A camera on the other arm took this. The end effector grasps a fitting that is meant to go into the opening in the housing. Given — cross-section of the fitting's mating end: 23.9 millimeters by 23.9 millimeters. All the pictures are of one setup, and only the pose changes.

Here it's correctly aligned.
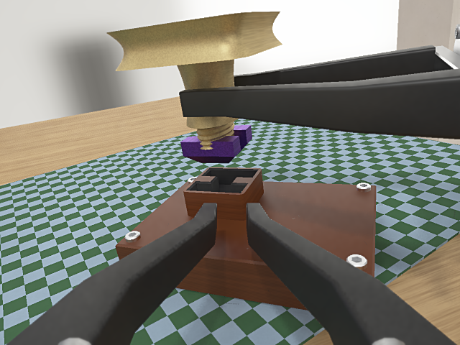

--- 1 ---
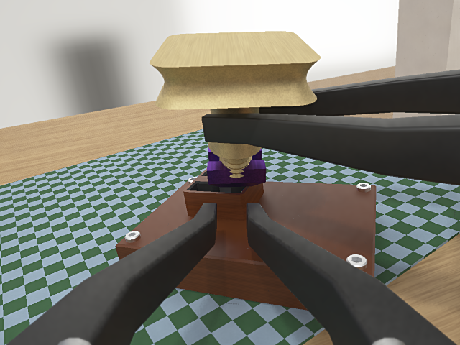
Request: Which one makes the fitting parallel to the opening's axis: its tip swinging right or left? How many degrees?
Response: right, 5°

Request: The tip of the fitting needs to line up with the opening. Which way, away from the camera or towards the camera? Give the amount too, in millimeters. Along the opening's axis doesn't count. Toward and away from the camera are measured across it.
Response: away, 5.5 mm

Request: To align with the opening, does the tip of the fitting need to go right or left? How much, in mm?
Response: left, 5.6 mm

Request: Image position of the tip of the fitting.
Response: [236, 178]

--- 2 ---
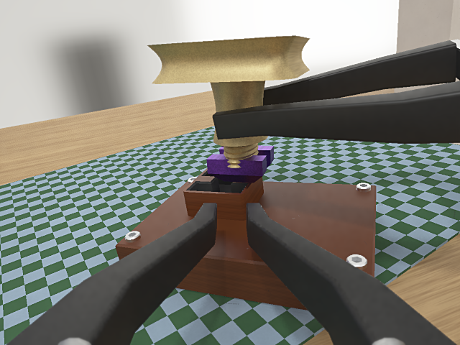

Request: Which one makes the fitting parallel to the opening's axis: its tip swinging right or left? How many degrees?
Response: right, 4°

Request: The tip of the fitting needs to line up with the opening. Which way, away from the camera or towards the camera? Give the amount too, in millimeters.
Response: away, 4.7 mm

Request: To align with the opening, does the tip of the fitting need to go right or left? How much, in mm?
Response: left, 8.8 mm

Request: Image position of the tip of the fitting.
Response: [242, 177]

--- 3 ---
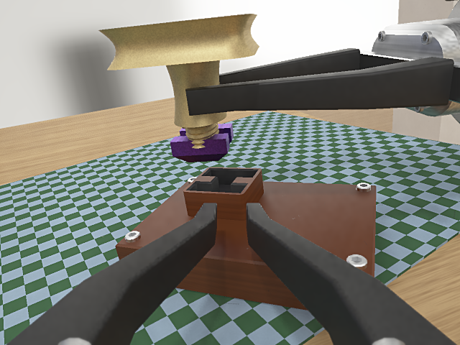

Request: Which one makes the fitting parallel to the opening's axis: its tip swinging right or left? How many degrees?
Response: right, 1°

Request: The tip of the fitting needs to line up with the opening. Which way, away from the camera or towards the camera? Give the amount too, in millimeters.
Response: towards, 3.2 mm

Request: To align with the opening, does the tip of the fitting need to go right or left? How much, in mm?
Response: right, 6.4 mm

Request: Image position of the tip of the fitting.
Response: [206, 156]

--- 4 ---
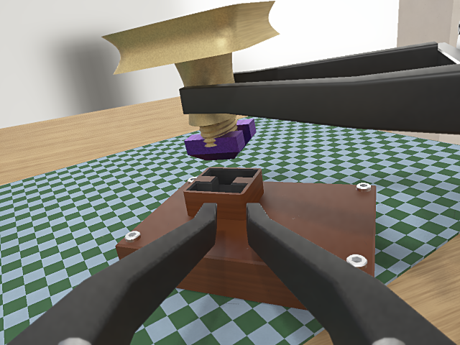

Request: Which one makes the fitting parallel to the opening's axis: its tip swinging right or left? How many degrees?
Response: left, 4°

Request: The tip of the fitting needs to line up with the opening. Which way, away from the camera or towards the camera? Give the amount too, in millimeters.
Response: away, 0.9 mm

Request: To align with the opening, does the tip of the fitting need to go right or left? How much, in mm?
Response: left, 2.5 mm

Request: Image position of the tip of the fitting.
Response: [225, 154]

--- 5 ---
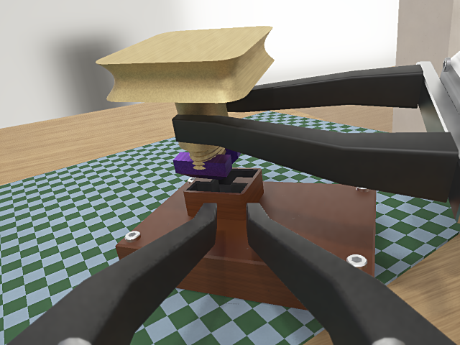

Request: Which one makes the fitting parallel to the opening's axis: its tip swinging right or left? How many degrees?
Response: 0°

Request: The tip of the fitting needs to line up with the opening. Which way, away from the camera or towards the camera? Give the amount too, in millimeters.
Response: towards, 1.9 mm

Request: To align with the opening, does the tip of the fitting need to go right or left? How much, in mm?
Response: right, 4.8 mm

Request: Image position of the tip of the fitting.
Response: [211, 171]

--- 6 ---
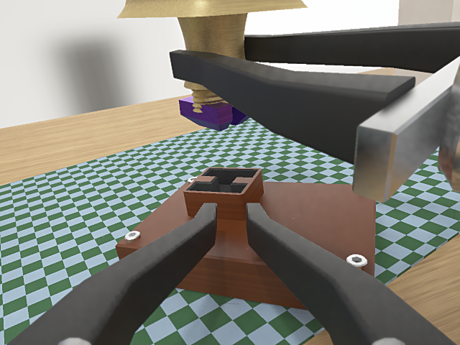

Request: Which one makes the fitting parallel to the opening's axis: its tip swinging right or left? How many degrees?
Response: right, 4°

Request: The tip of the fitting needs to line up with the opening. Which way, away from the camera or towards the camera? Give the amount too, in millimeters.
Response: away, 0.9 mm

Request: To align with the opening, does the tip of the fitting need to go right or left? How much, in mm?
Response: left, 2.1 mm

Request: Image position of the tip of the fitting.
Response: [220, 124]

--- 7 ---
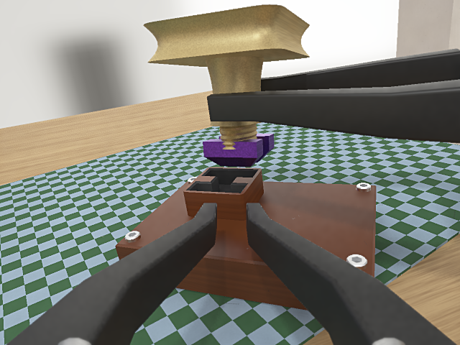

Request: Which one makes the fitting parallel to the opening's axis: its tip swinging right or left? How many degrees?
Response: right, 4°

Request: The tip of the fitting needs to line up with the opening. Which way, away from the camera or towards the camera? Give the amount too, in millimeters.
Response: away, 4.3 mm

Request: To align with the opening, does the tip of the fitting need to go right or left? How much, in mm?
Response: left, 8.8 mm

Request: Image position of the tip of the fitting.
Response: [241, 163]
